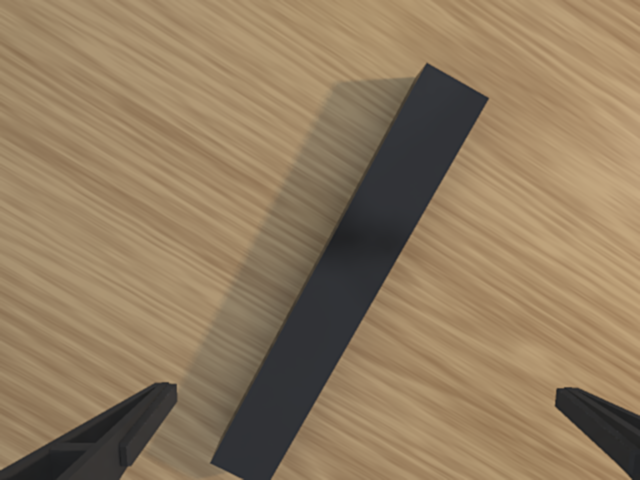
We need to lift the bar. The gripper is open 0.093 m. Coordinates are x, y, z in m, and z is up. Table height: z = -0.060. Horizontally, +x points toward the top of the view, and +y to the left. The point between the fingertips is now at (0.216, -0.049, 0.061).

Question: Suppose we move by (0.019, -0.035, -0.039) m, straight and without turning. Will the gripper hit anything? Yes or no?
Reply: No

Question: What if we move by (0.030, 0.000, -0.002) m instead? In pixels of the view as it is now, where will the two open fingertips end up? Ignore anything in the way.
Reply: (175, 273) and (558, 276)

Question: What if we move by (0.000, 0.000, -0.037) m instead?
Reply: (222, 332) and (485, 335)

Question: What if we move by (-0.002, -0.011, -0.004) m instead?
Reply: (227, 391) and (587, 395)

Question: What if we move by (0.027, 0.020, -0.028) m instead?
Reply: (148, 263) and (439, 265)

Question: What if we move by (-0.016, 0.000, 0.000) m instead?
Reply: (181, 451) and (548, 456)

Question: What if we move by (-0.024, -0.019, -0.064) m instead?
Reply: (285, 360) and (498, 362)
